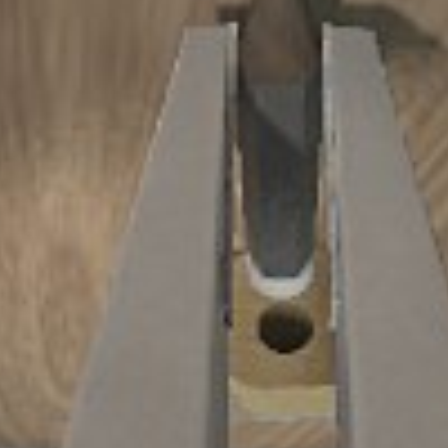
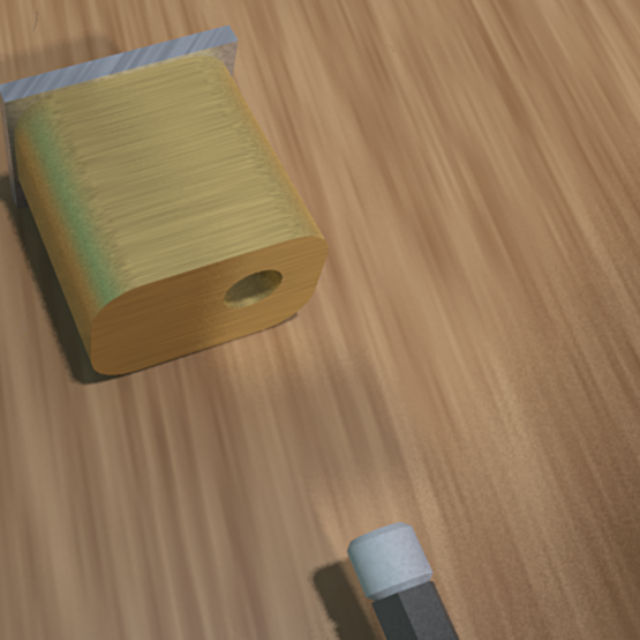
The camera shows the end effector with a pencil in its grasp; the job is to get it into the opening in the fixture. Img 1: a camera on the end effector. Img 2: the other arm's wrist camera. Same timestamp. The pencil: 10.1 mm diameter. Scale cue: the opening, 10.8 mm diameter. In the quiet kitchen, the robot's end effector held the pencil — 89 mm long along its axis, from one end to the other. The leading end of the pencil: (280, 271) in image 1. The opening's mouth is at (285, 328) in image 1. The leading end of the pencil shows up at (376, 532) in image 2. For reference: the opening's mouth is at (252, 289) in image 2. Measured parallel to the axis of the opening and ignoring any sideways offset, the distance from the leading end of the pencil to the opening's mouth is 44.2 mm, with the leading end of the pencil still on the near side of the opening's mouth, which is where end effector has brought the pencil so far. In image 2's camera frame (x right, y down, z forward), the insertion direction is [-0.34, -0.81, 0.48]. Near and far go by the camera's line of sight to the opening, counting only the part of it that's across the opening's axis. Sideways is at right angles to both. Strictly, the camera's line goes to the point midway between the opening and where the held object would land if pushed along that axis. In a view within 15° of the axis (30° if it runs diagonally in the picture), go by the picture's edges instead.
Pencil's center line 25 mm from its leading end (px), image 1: (279, 208)
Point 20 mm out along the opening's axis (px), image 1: (282, 305)
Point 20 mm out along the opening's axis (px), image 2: (304, 390)
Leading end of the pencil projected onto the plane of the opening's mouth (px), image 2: (252, 289)
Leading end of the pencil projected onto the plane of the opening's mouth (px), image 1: (285, 327)
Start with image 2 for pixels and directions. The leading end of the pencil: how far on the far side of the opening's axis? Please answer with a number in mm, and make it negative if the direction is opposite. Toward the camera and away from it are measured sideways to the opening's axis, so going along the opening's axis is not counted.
0.0
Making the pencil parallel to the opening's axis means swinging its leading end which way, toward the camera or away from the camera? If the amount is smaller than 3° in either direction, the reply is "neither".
Away
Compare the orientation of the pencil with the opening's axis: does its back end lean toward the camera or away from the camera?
Away
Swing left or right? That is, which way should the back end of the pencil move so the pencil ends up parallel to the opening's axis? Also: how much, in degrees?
4° right
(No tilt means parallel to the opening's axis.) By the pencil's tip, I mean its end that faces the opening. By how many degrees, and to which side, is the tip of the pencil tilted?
4° to the right
